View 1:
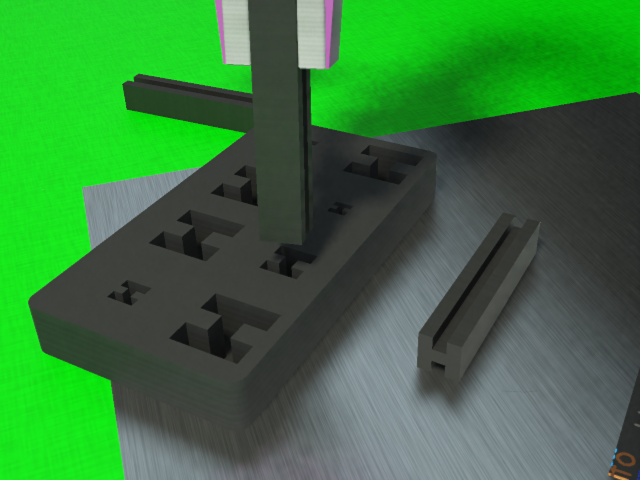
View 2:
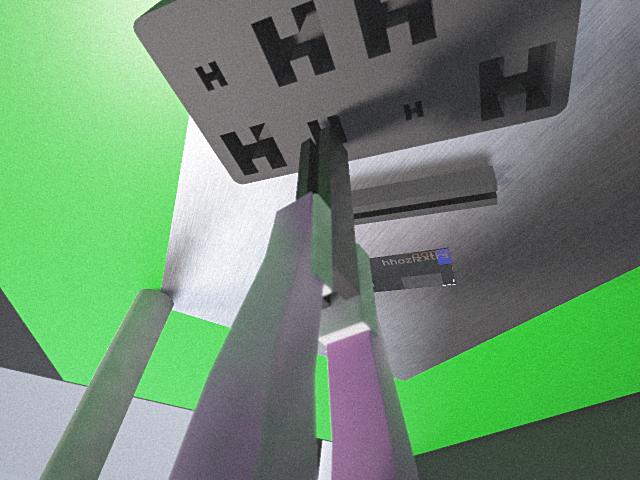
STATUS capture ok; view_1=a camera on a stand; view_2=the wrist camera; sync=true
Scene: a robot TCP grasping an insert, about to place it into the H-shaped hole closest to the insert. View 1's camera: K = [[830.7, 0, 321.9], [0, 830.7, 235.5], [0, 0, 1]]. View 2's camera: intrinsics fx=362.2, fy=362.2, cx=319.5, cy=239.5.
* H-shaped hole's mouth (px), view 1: [288, 261]
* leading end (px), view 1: [286, 233]
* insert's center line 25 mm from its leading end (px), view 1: [285, 179]
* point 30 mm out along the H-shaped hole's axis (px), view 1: [285, 203]
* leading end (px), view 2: [324, 147]
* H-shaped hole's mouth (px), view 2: [327, 132]
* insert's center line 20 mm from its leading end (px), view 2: [324, 166]
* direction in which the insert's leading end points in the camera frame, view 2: [0.01, -0.68, 0.73]
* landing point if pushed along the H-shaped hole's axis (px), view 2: [327, 132]
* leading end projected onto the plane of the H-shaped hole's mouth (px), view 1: [288, 261]
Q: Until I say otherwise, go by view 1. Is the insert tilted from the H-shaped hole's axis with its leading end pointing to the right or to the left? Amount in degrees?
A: 1° left
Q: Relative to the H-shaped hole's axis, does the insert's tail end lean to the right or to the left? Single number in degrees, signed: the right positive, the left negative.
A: 1
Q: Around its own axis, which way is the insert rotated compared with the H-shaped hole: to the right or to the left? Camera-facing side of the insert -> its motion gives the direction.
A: right
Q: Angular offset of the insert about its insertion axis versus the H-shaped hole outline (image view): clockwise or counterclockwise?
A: counterclockwise
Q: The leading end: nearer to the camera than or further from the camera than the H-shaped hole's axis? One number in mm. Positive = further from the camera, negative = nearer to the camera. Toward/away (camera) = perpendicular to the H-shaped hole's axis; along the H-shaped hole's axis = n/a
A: 0.0
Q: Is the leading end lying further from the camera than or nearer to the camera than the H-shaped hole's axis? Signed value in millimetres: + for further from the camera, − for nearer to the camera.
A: 0.0
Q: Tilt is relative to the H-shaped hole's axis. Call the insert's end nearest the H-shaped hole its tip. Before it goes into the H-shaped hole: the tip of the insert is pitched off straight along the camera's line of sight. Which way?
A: Toward the lens
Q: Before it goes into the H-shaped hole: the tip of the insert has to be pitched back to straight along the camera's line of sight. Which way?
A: Away from the lens
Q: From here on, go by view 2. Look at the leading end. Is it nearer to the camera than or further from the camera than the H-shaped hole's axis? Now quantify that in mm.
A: 0.0 mm
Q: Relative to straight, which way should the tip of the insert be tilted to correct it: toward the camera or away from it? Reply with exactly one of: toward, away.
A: toward
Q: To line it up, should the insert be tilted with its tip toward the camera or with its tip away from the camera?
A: Tilt it 7° with its tip toward the camera.
